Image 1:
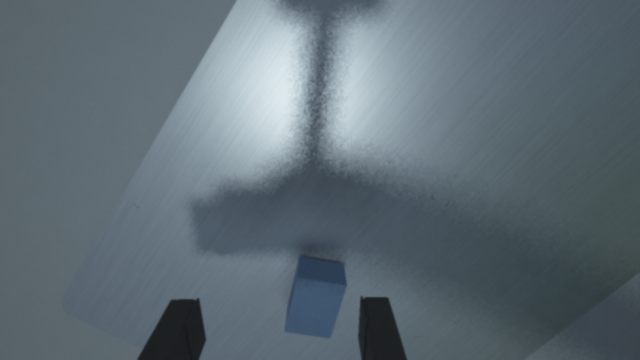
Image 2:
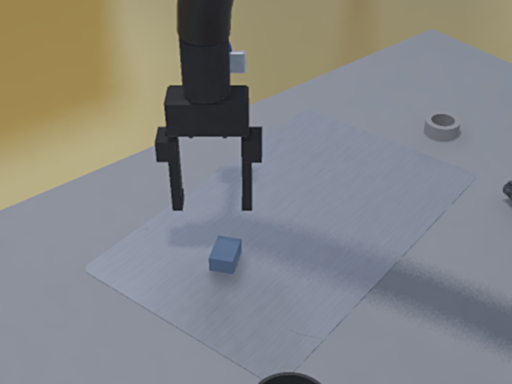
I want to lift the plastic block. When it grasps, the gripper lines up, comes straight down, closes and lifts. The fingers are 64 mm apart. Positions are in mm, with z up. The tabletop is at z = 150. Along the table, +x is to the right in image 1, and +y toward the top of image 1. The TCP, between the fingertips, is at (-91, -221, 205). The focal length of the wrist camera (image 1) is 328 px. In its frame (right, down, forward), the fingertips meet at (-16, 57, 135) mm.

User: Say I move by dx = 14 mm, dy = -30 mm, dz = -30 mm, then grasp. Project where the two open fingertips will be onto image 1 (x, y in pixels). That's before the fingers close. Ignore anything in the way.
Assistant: (254, 318) and (375, 317)

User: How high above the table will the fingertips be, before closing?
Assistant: 24 mm

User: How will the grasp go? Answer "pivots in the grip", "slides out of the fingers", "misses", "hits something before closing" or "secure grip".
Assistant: misses

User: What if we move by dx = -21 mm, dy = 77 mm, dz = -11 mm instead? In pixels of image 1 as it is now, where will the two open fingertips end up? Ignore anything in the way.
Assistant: (124, 127) and (305, 126)

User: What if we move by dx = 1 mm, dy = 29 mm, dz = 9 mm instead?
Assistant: (186, 277) and (369, 275)

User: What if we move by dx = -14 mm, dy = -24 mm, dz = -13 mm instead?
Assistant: (189, 337) and (324, 335)

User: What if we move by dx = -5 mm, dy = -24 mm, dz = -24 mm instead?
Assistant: (214, 319) and (341, 317)
